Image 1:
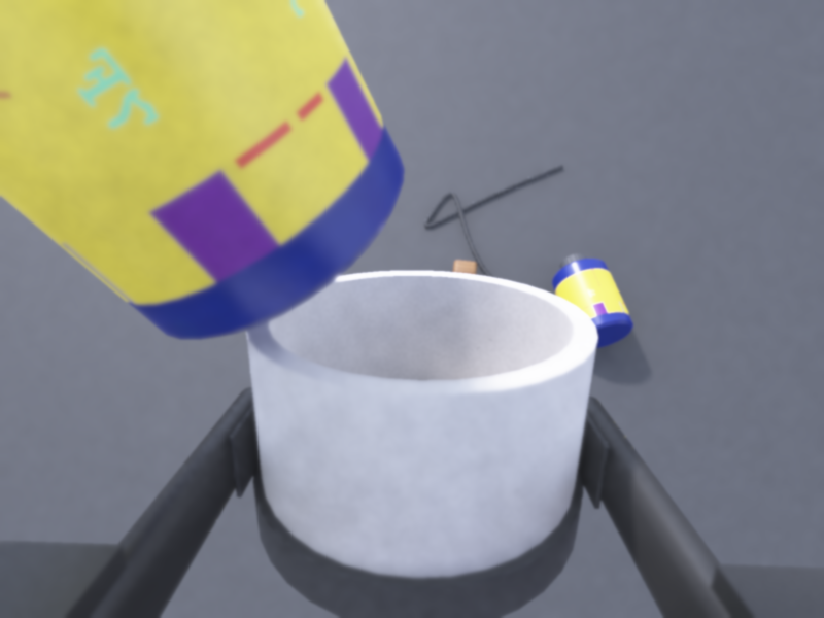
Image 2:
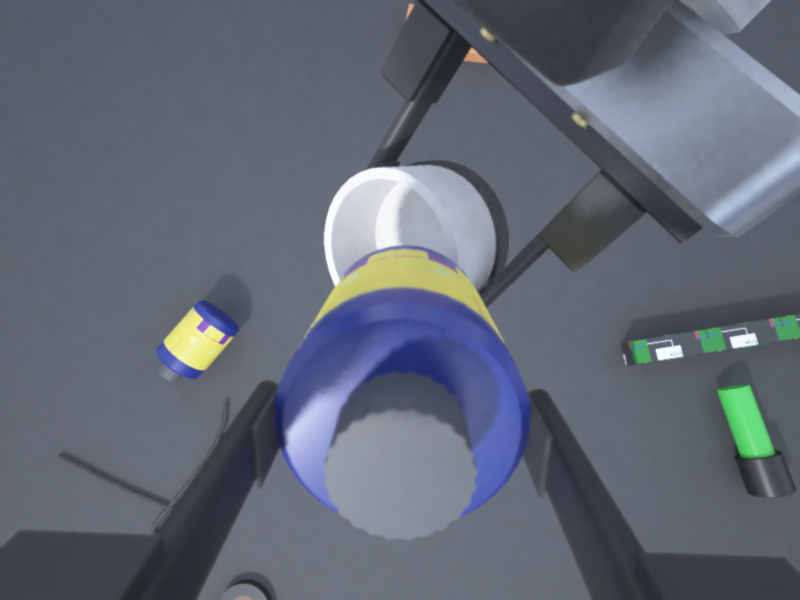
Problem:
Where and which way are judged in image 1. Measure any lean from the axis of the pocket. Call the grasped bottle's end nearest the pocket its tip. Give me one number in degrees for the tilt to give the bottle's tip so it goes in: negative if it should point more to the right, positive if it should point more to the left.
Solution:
+28°
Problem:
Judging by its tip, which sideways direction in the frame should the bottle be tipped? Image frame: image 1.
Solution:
Left
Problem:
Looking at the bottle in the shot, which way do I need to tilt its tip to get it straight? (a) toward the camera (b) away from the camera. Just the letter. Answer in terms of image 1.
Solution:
a
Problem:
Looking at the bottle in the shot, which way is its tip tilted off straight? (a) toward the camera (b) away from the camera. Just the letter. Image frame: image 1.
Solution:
b
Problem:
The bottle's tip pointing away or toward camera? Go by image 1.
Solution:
away
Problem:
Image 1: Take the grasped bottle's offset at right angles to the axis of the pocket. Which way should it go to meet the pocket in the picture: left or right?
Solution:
Right
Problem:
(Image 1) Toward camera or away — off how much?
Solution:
4.5 mm away from the camera.
